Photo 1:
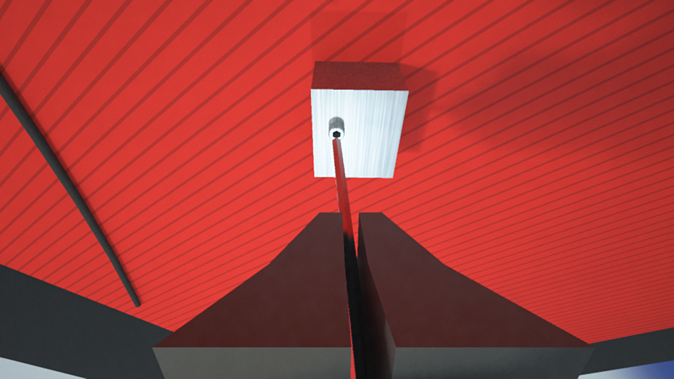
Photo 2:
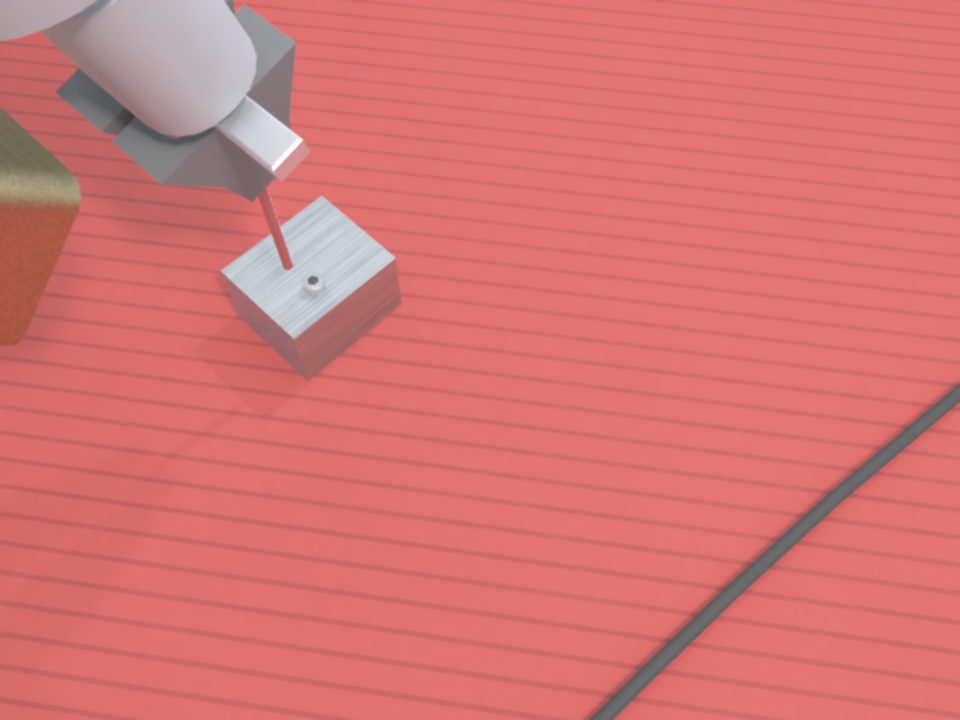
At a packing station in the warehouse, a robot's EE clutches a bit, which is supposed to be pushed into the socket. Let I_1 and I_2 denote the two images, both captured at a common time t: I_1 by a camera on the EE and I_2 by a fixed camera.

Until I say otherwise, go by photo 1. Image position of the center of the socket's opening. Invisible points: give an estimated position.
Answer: [336, 134]

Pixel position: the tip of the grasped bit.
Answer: [336, 141]

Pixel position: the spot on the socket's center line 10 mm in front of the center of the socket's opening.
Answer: [336, 148]

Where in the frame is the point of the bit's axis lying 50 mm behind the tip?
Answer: [349, 256]

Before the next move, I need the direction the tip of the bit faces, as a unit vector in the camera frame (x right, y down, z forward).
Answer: [-0.07, -0.68, 0.73]

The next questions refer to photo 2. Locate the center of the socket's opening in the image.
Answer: [313, 280]

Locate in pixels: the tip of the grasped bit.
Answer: [288, 266]

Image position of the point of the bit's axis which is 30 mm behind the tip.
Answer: [265, 202]

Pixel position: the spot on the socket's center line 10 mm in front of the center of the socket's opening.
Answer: [308, 262]

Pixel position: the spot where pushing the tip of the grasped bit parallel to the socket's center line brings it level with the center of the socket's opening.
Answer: [296, 293]

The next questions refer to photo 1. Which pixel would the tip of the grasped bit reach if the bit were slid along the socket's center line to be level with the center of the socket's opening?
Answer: [336, 119]

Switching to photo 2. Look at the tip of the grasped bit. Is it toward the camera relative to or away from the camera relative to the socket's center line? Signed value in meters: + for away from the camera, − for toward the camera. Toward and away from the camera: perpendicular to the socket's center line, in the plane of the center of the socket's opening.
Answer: -0.003

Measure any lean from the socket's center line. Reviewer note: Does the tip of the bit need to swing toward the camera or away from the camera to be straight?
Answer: The tip needs to swing 4° away from the camera.

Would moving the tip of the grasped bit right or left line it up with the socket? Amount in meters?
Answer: Right, 0.006 m

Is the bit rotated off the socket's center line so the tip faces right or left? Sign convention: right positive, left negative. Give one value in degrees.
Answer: +2
